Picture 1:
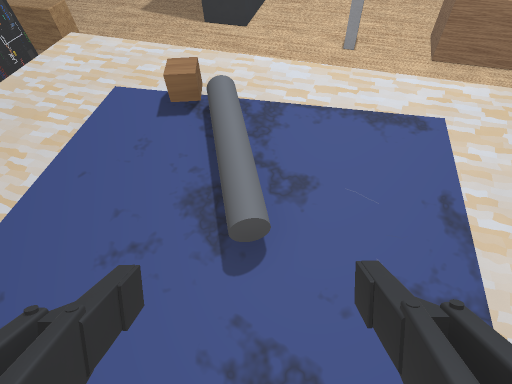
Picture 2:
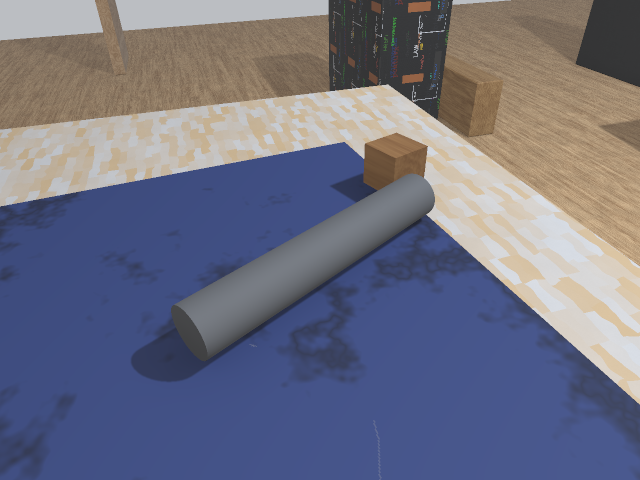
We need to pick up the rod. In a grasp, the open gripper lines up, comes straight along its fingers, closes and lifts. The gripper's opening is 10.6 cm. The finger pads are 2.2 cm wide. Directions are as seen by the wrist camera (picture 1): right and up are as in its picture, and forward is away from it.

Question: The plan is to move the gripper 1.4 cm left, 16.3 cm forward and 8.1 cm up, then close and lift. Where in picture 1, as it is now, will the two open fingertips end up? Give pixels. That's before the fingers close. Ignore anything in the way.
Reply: [185, 158] and [290, 155]

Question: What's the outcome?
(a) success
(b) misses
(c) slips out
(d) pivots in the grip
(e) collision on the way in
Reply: a

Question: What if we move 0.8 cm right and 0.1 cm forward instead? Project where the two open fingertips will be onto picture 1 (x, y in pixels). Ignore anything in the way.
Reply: [158, 284] and [369, 281]

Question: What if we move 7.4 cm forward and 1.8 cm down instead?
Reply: [178, 280] and [323, 277]

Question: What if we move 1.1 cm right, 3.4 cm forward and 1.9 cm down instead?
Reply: [180, 299] and [356, 297]

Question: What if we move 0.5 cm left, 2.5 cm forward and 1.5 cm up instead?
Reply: [149, 247] and [332, 244]

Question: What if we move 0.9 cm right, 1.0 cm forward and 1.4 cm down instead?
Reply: [165, 306] and [365, 303]

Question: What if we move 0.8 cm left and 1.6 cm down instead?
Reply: [126, 316] and [338, 313]

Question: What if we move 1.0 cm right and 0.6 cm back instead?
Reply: [159, 288] and [379, 285]

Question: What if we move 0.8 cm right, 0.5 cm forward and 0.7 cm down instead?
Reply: [161, 295] and [367, 292]
